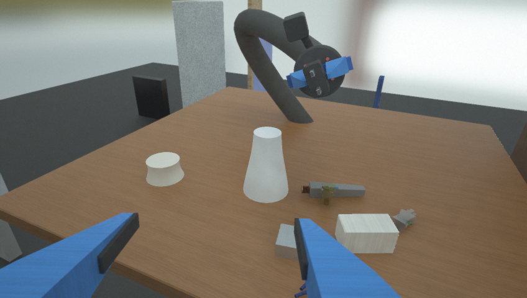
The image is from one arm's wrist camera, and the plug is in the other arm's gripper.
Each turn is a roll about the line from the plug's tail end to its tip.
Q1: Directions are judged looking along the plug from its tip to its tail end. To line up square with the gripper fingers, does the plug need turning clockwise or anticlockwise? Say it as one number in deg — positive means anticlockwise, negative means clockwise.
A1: -5
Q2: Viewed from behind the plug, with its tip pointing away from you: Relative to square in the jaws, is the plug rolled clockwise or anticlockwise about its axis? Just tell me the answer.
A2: Clockwise
